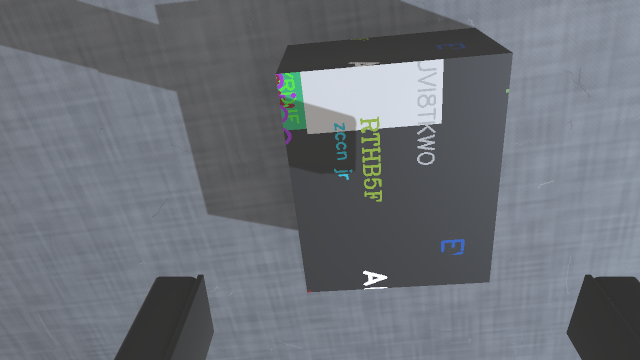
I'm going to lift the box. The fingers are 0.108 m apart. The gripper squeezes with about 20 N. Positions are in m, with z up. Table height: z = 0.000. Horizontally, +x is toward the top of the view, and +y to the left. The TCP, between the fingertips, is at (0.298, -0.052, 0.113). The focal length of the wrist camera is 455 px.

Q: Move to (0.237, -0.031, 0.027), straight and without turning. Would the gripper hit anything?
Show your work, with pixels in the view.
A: Path of the gripper's tip: (389, 303) to (323, 271)
Height above the table: 0.113 m to 0.027 m
After 0.081 m, a finger hits the box at (480, 261).
Answer: Yes
